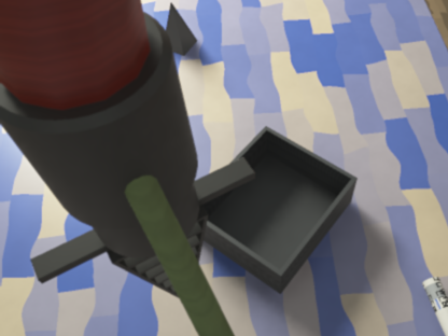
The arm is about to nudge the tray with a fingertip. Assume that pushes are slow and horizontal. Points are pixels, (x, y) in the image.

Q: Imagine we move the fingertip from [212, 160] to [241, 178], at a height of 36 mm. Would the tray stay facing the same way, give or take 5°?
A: Yes.
